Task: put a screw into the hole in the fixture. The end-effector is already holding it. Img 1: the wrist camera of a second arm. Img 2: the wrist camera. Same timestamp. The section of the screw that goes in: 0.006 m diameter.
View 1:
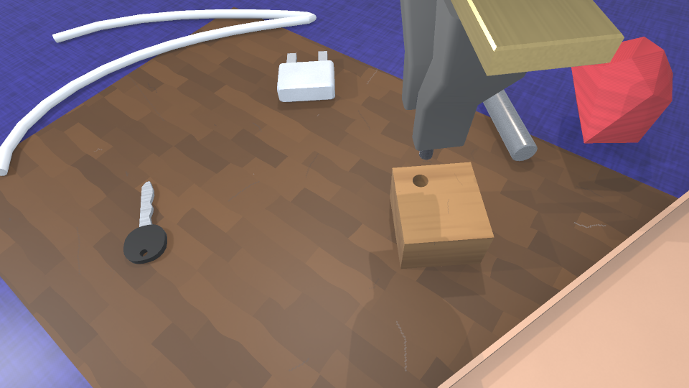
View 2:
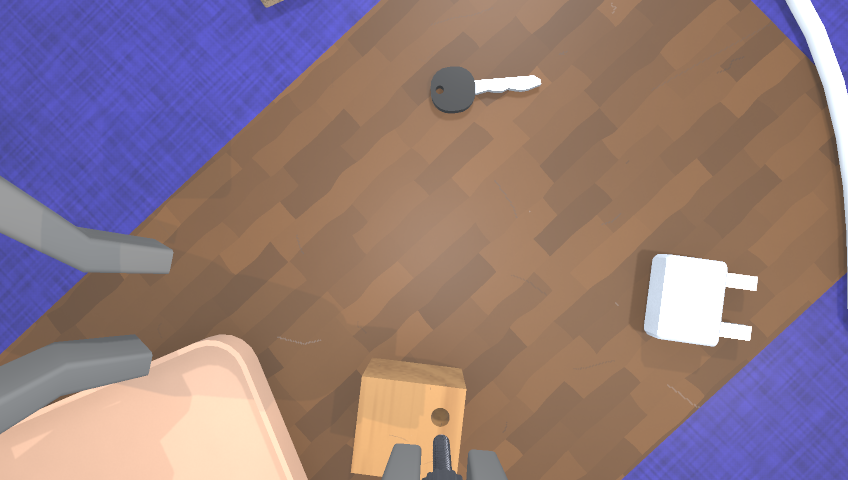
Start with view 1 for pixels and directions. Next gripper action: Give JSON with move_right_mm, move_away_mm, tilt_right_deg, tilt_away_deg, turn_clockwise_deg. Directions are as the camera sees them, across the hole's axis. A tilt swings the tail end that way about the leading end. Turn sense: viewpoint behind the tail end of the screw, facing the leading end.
{"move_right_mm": -0.3, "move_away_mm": -0.1, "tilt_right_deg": 0, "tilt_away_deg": 0, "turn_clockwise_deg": 0}
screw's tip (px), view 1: (425, 155)
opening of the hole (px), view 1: (420, 180)
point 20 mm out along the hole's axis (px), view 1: (425, 153)
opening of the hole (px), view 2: (440, 417)
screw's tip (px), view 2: (441, 442)
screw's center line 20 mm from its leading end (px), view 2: (442, 477)
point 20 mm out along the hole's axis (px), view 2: (441, 443)
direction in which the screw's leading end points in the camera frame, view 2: [0.02, 0.01, 1.00]
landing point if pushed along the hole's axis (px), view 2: (440, 418)
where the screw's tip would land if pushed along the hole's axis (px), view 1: (421, 180)
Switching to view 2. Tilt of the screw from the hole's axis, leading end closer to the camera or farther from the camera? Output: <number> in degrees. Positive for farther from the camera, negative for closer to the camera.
0
